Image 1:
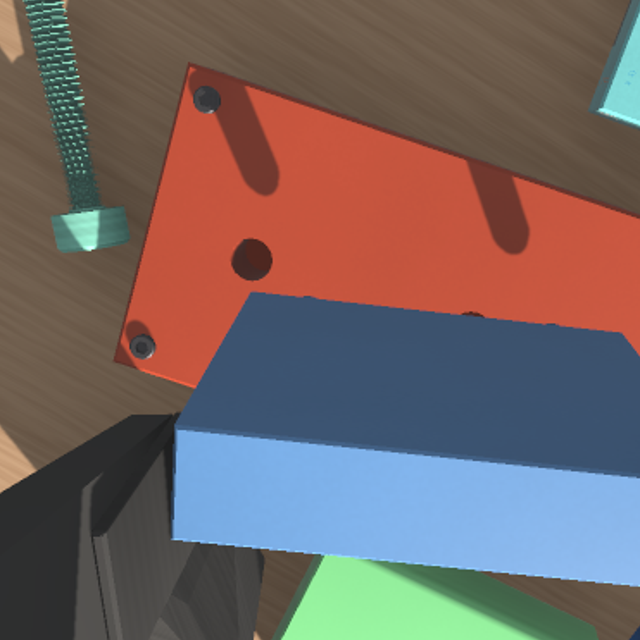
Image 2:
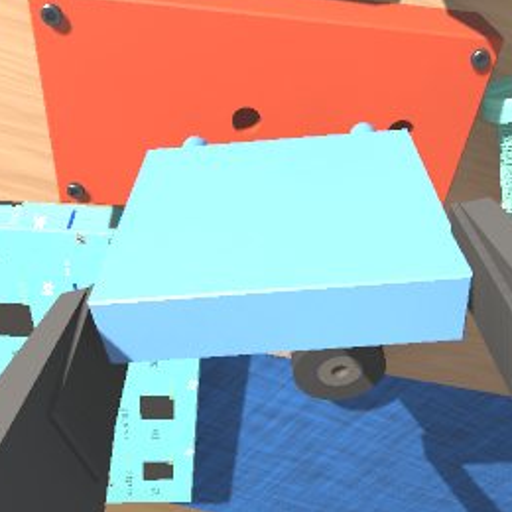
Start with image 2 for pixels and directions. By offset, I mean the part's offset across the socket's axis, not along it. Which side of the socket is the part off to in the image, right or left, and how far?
Left, 14 mm
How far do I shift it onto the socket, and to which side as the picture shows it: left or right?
14 mm to the right
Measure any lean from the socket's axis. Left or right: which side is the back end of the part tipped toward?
Left
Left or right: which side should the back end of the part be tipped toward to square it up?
Right
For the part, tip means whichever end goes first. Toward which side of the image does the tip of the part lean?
Right
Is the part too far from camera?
No
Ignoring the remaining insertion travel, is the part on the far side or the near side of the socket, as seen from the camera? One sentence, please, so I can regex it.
It is on the near side.
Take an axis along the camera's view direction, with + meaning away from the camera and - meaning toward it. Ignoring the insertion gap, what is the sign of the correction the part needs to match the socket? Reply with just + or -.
+
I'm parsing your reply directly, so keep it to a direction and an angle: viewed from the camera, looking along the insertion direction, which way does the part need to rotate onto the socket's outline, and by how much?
clockwise 11°
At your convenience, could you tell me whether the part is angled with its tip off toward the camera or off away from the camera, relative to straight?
Away
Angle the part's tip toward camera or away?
toward
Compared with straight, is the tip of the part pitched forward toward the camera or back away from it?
The tip is pitched back away from the camera.
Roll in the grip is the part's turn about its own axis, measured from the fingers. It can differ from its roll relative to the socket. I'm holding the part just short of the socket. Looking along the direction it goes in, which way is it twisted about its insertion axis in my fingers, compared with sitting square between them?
Clockwise
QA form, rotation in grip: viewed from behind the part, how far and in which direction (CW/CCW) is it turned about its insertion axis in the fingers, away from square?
8° CW
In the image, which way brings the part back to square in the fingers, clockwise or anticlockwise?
anticlockwise
